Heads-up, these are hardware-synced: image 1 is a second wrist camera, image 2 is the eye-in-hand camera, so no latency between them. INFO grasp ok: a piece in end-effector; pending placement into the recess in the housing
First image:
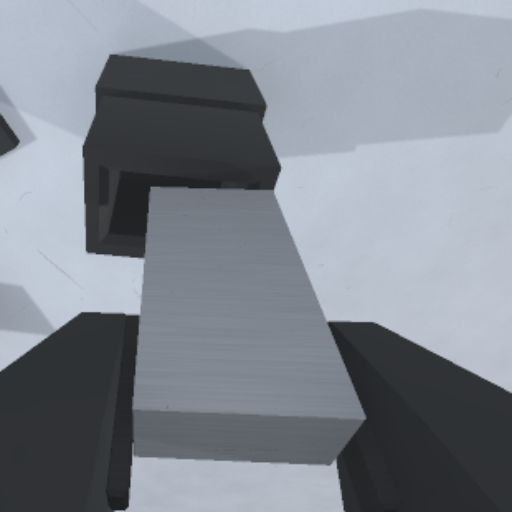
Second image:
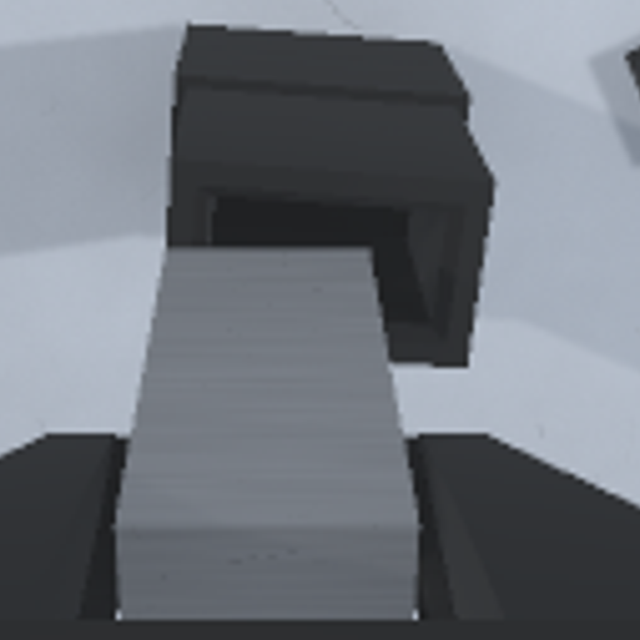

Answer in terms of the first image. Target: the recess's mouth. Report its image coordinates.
[174, 214]
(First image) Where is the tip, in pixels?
[208, 213]
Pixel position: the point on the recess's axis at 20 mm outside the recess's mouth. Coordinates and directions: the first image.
[174, 266]
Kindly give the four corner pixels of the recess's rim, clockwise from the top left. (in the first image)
[108, 173], [249, 188], [231, 250], [107, 237]
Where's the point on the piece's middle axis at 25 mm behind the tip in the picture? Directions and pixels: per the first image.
[217, 281]
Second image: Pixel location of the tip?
[267, 290]
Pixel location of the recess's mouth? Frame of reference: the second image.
[324, 267]
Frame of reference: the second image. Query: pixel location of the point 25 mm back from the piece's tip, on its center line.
[267, 390]
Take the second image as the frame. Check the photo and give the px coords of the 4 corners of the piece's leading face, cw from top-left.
[165, 249], [369, 249], [366, 329], [168, 329]
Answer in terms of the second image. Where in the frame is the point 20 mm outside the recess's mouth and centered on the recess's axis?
[332, 337]
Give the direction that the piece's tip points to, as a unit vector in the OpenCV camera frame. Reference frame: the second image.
[0.00, -0.38, 0.92]
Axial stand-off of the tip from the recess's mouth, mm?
2.4 mm
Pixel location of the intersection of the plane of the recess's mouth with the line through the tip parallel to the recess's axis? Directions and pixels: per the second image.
[267, 282]
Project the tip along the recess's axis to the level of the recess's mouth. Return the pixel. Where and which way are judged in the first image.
[207, 207]
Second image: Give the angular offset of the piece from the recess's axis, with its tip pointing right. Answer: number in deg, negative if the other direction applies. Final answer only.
0
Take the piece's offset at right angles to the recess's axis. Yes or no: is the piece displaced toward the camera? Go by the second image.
No
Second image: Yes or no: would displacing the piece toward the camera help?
Yes
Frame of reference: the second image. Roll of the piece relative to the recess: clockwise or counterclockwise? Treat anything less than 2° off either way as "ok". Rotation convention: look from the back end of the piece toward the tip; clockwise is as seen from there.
Counterclockwise
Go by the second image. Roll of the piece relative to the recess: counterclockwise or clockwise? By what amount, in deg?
4° counterclockwise
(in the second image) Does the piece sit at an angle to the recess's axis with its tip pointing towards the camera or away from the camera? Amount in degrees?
2° towards
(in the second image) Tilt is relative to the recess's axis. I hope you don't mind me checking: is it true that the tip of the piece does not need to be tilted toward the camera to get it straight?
Yes
